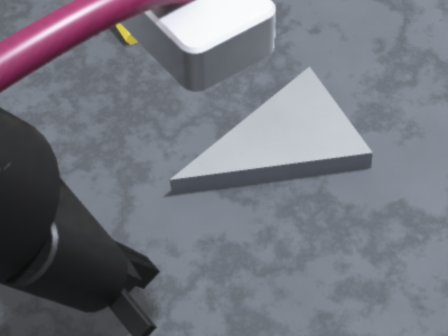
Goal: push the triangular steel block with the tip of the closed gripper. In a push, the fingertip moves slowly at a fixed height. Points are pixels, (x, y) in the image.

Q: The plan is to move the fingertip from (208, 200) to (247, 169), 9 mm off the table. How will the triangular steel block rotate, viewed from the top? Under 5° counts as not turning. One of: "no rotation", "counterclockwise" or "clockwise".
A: clockwise
